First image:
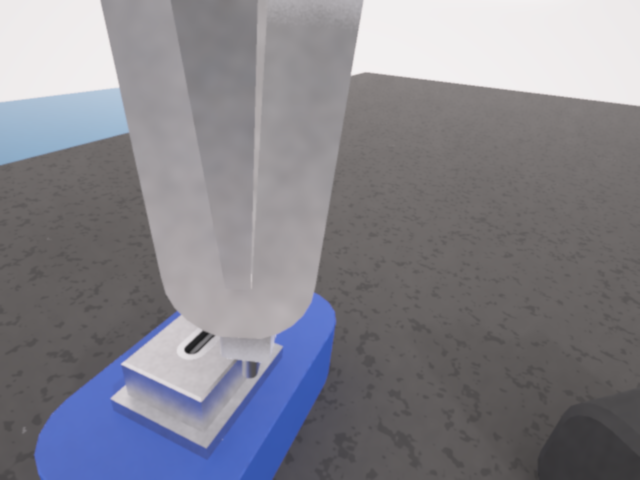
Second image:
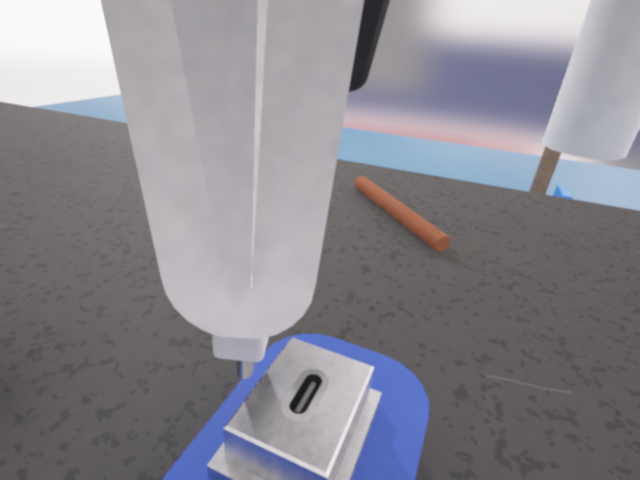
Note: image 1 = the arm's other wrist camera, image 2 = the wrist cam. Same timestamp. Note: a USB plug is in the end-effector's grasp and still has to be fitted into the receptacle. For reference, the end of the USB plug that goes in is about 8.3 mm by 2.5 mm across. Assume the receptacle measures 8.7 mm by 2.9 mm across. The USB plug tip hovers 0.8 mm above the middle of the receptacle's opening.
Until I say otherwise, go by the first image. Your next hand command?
Twist the USB plug 20° clockwise, as seen from its back end. Shift the USB plug 8.8 mm left and 7.5 mm to the far side. Then slide it straight in.
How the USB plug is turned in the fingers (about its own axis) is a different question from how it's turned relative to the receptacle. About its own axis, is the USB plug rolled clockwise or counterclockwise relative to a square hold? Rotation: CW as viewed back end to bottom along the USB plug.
clockwise
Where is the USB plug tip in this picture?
(253, 361)
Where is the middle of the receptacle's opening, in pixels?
(202, 339)
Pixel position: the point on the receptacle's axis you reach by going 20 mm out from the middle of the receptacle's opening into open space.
(195, 244)
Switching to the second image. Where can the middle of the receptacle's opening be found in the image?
(306, 393)
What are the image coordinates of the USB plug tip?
(248, 361)
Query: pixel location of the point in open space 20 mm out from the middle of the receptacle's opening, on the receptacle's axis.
(315, 291)
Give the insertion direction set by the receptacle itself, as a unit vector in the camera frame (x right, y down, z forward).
[-0.07, 0.87, 0.50]
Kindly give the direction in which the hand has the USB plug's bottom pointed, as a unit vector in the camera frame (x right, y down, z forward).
[-0.07, 0.87, 0.50]
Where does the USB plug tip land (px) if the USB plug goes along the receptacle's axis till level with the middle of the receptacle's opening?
(248, 364)
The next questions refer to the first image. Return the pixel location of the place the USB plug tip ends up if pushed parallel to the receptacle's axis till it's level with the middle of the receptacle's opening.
(253, 364)
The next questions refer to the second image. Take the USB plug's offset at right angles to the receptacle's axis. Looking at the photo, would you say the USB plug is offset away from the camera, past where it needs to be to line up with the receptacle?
Yes
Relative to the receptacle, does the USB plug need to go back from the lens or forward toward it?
Forward toward the lens, 6.0 mm.
